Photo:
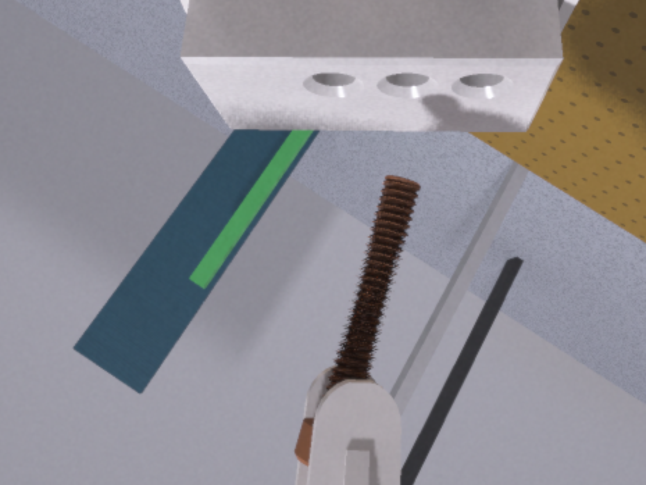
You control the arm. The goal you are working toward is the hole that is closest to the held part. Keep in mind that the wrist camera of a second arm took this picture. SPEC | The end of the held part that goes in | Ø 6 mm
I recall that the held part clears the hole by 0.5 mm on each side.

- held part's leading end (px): [403, 180]
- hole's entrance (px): [407, 86]
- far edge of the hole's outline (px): [407, 94]
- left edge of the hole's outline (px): [385, 85]
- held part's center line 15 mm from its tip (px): [376, 277]
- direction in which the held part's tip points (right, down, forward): [0.27, -0.92, 0.30]
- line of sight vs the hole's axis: 66°
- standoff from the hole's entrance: 1.52 cm
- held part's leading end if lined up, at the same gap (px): [406, 177]
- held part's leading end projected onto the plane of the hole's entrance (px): [404, 90]
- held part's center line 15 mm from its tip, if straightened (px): [402, 281]

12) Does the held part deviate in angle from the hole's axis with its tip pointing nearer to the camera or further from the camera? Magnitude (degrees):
5° nearer

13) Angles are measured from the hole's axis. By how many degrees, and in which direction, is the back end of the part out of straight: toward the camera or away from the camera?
5°, away from the camera

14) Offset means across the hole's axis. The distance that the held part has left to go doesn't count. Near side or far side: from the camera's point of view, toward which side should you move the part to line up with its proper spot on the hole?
Near side

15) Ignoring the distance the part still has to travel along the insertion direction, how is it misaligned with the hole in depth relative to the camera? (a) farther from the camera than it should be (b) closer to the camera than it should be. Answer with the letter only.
a

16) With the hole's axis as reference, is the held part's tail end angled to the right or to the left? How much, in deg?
15° left

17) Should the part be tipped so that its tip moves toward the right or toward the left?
Its tip should move toward the left.
